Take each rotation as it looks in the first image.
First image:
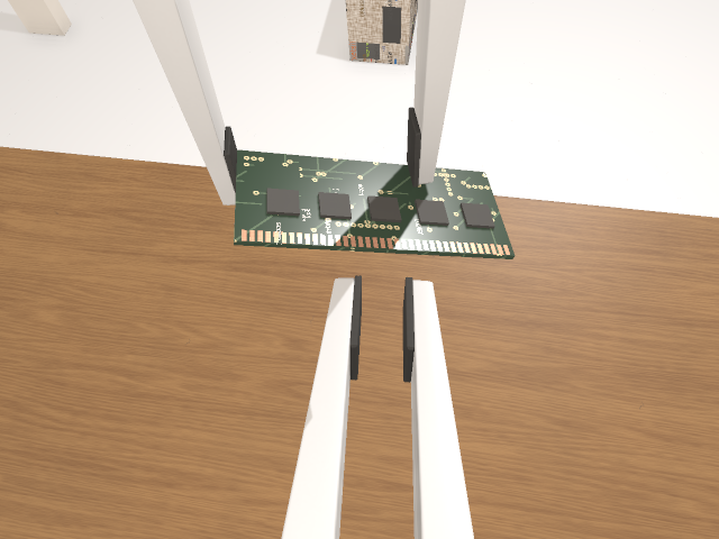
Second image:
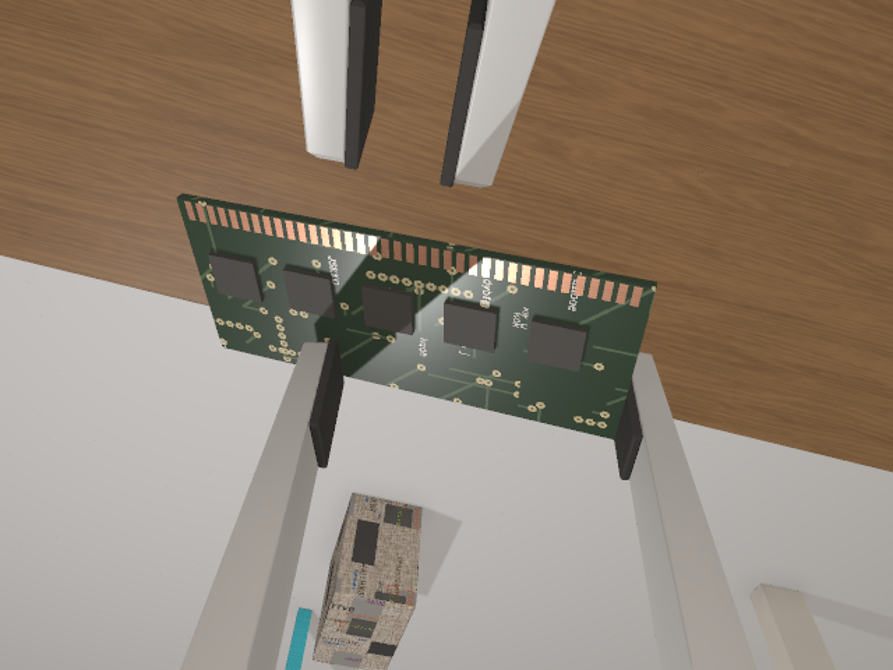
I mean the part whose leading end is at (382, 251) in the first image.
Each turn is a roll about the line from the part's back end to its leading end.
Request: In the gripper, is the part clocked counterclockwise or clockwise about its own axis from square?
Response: Clockwise
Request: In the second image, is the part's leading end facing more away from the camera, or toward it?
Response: Toward
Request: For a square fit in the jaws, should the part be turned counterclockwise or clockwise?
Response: Counterclockwise
